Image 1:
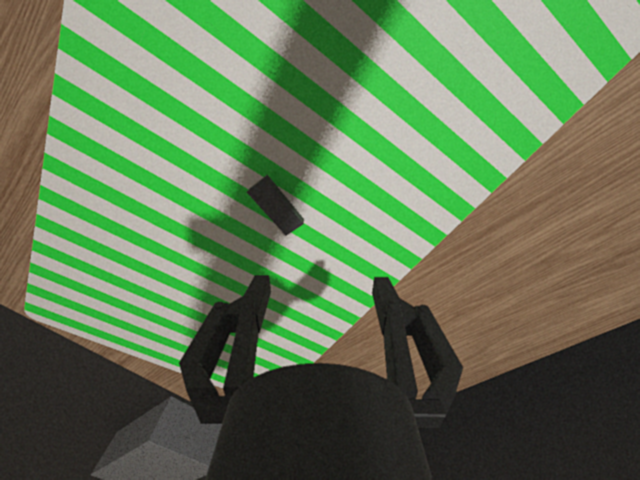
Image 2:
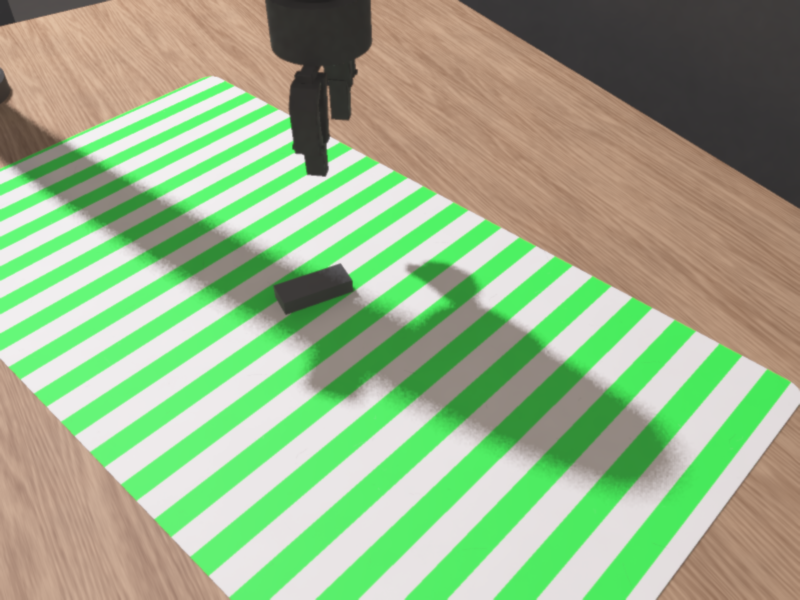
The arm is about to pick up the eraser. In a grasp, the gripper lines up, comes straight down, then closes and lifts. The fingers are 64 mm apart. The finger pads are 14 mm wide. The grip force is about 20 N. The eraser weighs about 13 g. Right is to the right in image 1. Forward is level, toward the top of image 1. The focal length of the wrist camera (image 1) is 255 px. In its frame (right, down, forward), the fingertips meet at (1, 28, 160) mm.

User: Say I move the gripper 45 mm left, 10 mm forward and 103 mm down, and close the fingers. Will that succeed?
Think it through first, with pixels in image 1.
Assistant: Open fingertips: (242, 206) and (309, 207)
Their height above the table: 7 mm
Way in: clear.
The fingers overlap it by 5 mm from their tips.
Width at the pads: 36 mm
Once gripped, the pads press on it head-on.
Weight: about 13 g
Center of mass: (276, 206), 1 mm horizontally from the middle of where it's gripped
The pads can hold that.
Answer: Yes.

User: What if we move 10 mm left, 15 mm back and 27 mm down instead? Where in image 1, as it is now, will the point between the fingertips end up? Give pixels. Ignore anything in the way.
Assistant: (308, 277)

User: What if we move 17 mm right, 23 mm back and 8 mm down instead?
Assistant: (345, 302)

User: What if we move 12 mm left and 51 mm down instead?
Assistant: (307, 243)

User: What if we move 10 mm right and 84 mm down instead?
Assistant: (333, 225)
